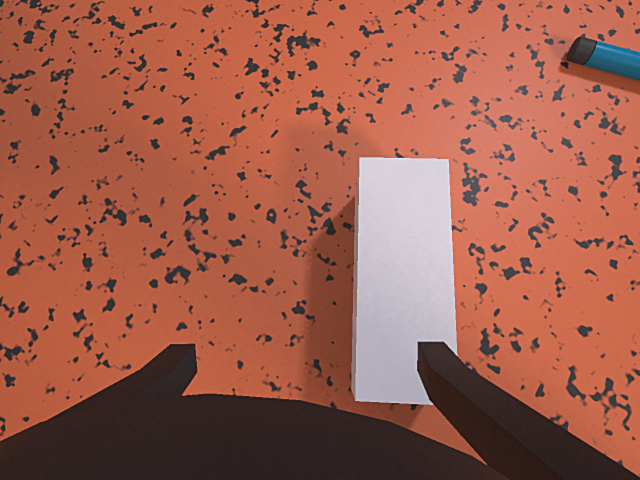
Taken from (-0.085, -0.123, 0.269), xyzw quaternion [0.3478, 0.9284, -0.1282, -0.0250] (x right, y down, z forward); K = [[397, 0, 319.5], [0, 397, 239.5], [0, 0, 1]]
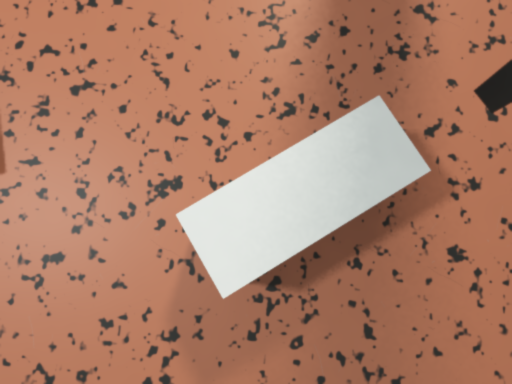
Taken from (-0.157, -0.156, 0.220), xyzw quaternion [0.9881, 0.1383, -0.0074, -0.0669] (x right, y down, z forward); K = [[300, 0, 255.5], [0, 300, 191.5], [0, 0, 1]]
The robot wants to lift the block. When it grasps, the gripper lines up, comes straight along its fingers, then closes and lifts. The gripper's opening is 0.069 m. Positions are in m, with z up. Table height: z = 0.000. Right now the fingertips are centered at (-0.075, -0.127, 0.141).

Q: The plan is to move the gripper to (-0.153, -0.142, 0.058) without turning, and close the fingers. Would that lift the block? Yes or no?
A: Yes

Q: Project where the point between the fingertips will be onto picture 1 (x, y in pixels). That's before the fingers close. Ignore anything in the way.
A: (408, 233)

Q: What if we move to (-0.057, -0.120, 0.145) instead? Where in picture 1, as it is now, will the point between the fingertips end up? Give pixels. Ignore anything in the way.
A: (272, 420)

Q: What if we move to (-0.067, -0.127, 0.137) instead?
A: (287, 373)
